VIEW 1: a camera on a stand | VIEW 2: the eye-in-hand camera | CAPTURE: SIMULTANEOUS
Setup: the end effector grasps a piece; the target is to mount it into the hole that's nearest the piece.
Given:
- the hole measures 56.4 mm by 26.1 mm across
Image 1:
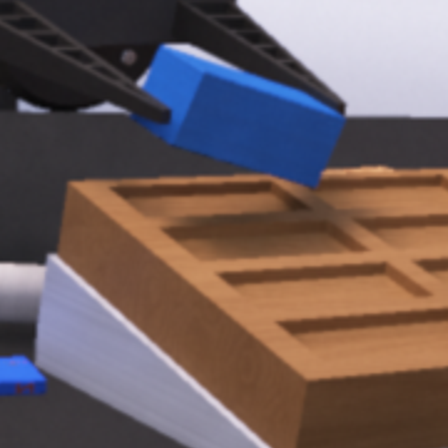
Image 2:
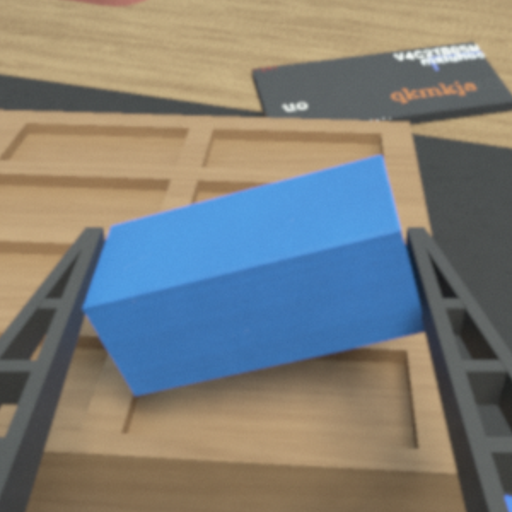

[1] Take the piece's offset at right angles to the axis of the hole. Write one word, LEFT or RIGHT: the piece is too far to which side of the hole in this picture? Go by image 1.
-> RIGHT
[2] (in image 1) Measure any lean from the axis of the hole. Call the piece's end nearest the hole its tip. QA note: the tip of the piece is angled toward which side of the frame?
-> Left
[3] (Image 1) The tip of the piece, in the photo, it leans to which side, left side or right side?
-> left
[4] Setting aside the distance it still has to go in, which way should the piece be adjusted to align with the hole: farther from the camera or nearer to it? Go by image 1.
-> Farther
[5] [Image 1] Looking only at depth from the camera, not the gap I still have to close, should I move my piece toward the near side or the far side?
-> Toward the far side.
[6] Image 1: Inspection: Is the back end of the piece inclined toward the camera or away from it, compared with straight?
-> The back end is inclined 9° away from the camera.
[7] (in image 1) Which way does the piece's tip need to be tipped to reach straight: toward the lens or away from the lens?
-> Away from the lens, by 9°.
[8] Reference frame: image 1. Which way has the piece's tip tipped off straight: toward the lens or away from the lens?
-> Toward the lens, by 9°.
